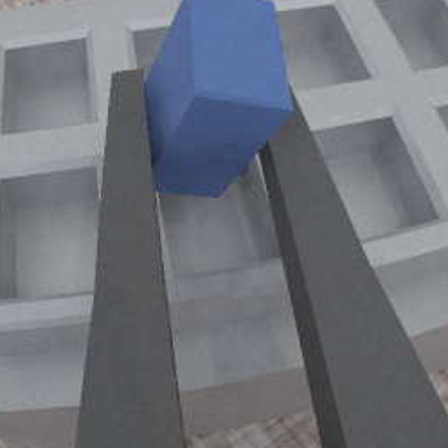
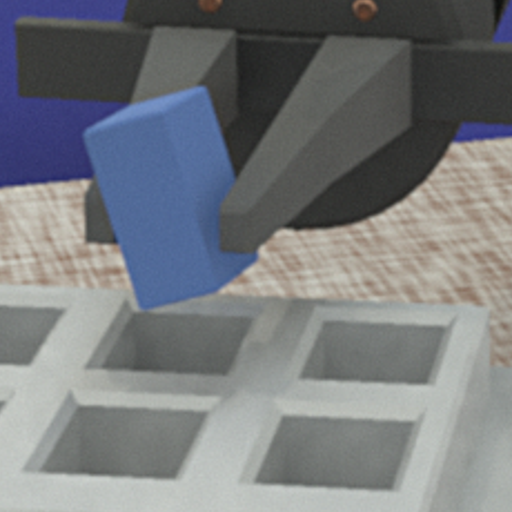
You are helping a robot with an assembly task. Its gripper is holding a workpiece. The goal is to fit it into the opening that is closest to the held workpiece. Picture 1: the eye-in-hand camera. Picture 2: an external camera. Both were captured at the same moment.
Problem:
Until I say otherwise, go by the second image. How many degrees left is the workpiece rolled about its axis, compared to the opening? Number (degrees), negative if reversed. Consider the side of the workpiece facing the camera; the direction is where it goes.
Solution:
7
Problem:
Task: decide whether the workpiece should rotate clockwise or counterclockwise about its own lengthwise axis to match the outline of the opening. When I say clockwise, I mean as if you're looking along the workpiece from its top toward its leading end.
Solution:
counterclockwise
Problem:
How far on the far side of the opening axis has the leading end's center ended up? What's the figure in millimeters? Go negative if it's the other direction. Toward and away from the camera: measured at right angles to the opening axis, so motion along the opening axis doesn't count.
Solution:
-9
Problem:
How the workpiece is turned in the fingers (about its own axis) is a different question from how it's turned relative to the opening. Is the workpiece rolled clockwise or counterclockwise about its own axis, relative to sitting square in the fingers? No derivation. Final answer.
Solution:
clockwise
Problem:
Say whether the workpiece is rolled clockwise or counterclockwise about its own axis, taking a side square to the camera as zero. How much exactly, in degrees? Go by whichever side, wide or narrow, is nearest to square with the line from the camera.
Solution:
clockwise, 23°
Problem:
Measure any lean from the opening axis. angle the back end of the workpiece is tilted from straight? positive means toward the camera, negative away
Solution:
-13°
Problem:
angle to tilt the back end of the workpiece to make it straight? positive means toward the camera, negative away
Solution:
+13°
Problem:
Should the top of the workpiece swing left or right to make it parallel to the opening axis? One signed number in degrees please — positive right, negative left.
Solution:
16
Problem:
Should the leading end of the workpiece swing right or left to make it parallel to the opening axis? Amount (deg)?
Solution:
left, 16°
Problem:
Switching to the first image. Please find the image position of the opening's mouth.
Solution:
(214, 201)
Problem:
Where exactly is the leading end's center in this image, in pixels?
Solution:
(177, 144)
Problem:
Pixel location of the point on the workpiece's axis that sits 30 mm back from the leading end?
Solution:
(228, 61)
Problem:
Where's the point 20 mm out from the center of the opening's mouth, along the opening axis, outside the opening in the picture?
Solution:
(215, 150)
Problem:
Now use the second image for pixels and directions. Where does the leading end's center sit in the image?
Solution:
(201, 286)
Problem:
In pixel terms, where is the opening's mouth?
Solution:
(177, 335)
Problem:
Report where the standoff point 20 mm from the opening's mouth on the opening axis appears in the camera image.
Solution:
(174, 238)
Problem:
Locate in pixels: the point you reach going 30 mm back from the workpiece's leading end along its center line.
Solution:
(153, 135)
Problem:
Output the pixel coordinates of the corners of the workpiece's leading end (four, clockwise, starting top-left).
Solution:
(145, 310), (186, 280), (256, 262), (217, 292)
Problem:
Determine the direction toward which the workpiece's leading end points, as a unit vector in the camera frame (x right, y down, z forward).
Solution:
[0.29, 0.95, 0.11]
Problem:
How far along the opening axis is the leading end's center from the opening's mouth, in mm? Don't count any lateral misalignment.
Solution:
13 mm
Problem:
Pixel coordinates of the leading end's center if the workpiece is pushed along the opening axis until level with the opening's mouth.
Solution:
(203, 352)
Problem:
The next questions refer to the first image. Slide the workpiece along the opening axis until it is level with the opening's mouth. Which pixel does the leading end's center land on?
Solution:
(180, 178)
